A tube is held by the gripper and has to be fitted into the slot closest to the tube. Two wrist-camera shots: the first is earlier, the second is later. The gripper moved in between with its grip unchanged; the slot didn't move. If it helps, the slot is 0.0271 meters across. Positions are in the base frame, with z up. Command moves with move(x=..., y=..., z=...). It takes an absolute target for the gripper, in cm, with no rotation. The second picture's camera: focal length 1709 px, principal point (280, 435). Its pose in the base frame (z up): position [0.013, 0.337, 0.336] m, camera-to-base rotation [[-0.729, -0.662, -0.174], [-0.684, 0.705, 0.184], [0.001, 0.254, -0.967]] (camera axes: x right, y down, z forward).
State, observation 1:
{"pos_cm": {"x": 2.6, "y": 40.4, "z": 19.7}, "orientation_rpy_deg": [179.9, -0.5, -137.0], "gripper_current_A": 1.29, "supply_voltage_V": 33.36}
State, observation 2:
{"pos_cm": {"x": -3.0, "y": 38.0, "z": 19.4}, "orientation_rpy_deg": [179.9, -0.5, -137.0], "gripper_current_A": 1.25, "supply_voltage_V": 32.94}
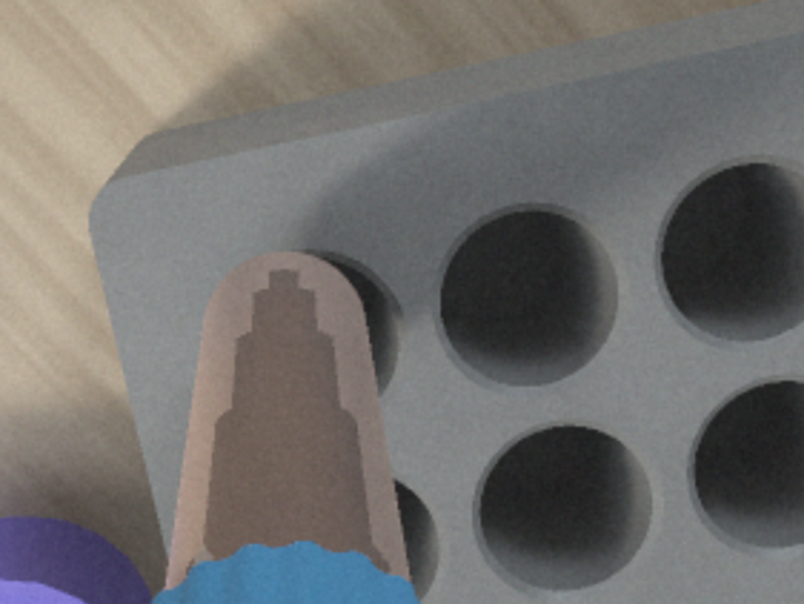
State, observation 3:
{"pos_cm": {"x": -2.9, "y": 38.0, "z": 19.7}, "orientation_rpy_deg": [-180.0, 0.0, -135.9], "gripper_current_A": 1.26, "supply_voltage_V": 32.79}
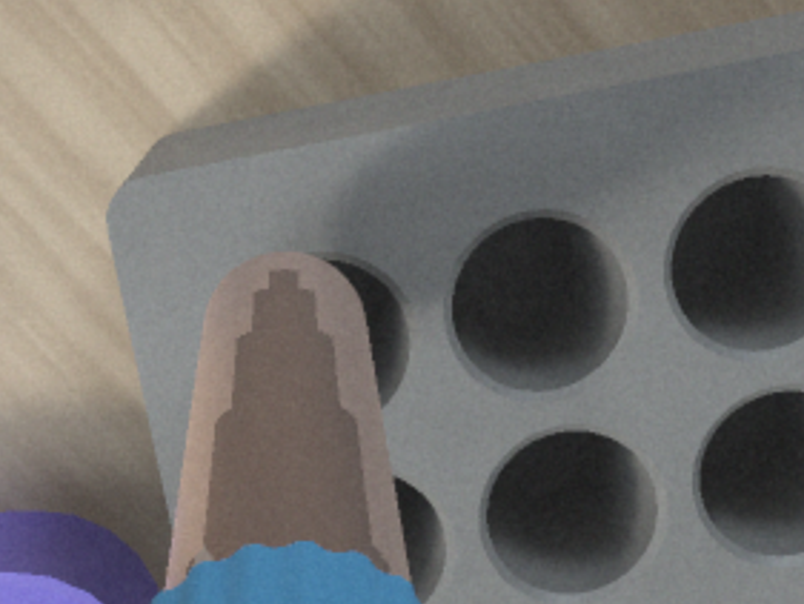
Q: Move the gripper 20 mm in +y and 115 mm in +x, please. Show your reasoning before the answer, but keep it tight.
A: Now at {"x": -2.9, "y": 38.0, "z": 19.7}
Move by {"x": 11.5, "y": 2.0, "z": 0.0}
x: -2.9 + 11.5 = 8.6
y: 38.0 + 2.0 = 40.0
z: 19.7 + 0.0 = 19.7
So: move(x=8.6, y=40.0, z=19.7)
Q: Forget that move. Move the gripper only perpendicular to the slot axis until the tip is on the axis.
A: move(x=-3.7, y=38.0, z=19.7)
